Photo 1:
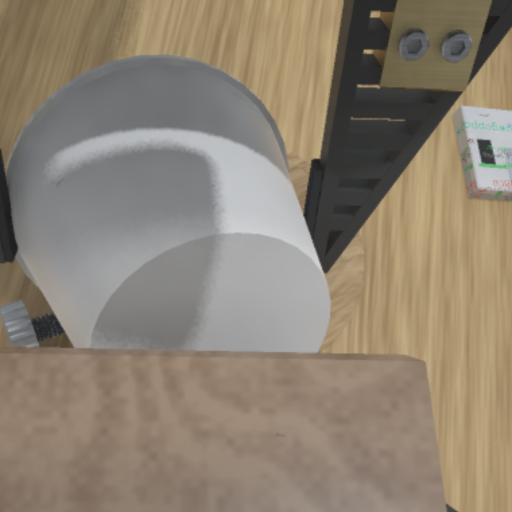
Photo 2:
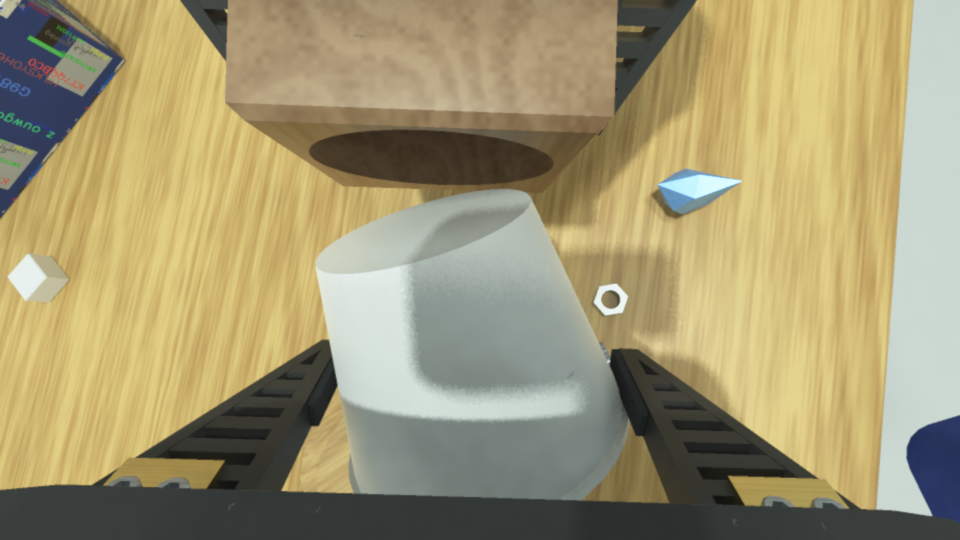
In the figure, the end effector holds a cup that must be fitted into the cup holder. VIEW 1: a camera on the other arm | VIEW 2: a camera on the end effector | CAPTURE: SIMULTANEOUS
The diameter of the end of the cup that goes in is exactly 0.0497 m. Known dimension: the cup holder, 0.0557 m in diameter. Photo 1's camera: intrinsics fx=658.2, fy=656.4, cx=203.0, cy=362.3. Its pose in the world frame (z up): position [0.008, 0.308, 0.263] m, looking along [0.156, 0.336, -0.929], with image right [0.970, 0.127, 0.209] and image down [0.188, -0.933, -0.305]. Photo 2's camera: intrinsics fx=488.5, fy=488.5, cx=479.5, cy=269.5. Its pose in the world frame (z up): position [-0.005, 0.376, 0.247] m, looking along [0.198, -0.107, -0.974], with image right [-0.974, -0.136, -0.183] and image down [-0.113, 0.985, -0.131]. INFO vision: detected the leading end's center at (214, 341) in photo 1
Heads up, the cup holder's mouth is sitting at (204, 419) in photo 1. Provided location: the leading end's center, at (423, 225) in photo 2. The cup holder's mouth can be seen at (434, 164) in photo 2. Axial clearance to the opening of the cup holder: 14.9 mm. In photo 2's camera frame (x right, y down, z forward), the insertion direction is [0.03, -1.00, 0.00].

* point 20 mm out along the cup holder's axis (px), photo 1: (206, 329)
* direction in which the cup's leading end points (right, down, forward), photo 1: [0.28, 0.66, -0.70]
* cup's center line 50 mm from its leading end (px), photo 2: (481, 403)
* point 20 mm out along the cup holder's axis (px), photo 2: (431, 249)
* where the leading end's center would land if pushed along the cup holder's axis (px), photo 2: (425, 159)
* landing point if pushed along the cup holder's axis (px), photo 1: (213, 411)
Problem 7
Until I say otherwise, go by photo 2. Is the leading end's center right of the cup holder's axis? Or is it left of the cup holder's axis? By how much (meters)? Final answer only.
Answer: left, 0.002 m
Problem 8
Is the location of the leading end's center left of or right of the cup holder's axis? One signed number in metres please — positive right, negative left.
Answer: -0.002
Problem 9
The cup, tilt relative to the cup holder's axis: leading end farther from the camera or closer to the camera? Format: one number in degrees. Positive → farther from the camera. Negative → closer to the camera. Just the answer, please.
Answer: -20
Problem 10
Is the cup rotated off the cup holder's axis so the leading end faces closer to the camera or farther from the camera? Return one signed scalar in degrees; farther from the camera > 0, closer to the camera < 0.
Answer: -20
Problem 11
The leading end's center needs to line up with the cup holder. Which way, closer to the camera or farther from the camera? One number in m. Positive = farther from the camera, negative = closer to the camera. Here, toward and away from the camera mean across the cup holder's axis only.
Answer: 0.004
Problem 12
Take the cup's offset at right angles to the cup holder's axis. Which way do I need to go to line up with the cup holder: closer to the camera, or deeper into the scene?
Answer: Deeper into the scene.
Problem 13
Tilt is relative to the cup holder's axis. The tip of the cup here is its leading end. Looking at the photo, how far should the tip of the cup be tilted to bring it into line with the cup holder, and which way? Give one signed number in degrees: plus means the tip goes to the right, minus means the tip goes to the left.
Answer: 19°
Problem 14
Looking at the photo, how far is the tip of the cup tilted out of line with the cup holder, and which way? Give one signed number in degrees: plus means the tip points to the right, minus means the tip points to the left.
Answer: -19°
